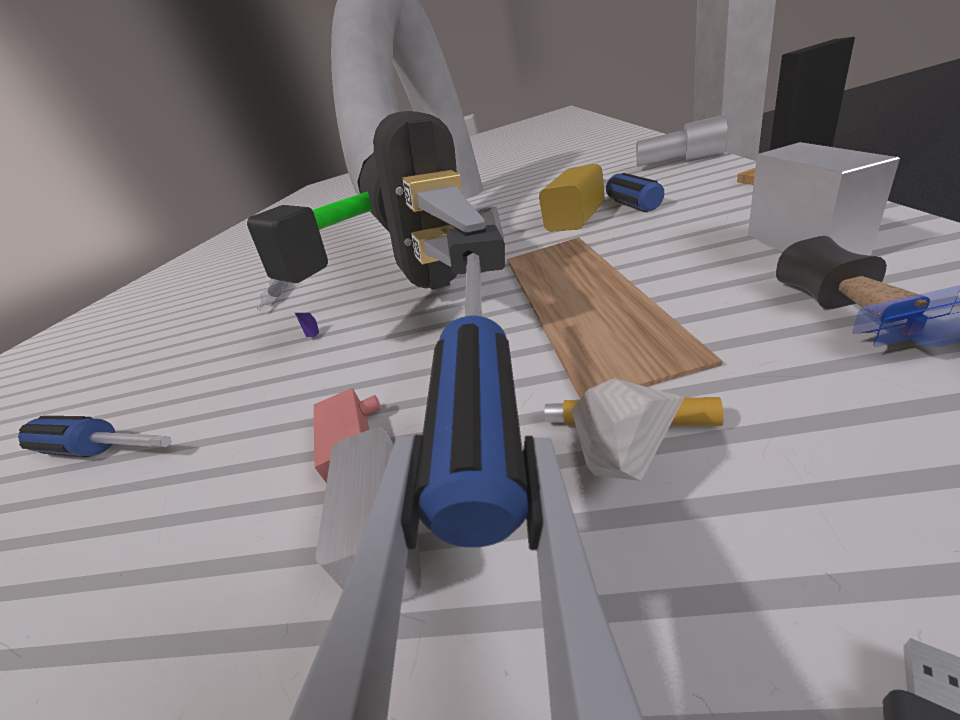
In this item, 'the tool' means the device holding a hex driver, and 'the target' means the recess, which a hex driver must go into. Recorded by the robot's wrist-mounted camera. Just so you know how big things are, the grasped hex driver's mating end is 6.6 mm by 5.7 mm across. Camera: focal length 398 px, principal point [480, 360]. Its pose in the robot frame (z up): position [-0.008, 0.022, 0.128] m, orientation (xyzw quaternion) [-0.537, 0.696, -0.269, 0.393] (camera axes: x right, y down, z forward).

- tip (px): [473, 259]
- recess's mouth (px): [468, 256]
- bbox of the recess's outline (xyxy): [462, 250, 474, 262]
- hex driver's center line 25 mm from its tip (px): [473, 281]
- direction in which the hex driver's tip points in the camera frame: [-0.01, -0.60, 0.80]
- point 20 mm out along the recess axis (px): [473, 272]
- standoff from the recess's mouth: 9 mm
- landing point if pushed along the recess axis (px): [471, 252]
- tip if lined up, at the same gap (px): [470, 263]
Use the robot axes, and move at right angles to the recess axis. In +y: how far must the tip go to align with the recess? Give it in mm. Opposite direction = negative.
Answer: 2
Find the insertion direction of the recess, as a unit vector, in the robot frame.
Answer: [1.00, 0.00, 0.07]
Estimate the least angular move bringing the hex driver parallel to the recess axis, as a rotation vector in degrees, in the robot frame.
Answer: [0, -1, 7]
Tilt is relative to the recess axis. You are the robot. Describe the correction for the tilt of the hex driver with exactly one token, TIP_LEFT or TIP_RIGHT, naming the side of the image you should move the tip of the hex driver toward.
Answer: TIP_LEFT
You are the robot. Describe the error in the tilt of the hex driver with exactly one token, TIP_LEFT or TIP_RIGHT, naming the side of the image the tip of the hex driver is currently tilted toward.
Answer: TIP_RIGHT
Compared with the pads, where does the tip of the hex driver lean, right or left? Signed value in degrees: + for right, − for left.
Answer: -1.0
